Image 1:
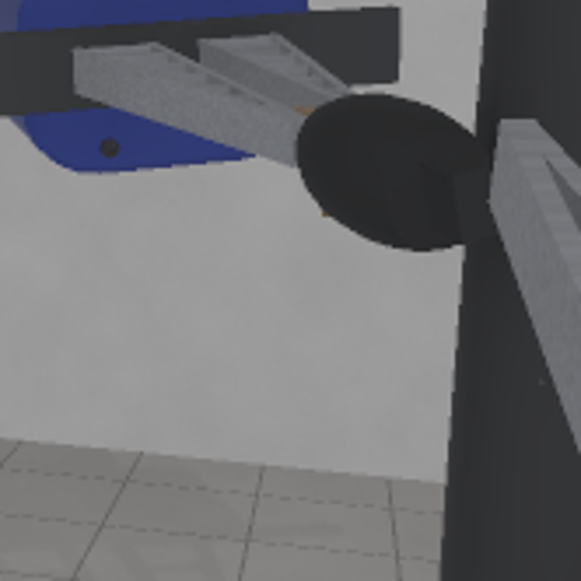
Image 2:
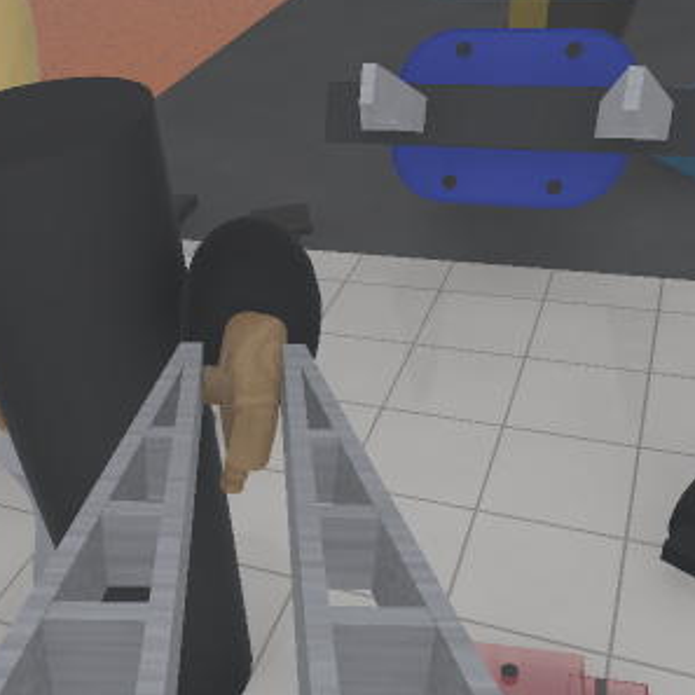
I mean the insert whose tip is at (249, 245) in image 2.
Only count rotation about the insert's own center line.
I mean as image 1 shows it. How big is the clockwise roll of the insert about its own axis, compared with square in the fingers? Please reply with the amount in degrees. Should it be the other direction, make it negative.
-10
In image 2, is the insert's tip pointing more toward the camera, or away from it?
away
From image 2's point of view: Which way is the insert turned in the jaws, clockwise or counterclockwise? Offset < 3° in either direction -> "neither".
clockwise
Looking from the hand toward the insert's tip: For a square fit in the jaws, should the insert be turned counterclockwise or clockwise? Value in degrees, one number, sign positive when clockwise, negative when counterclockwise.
-10
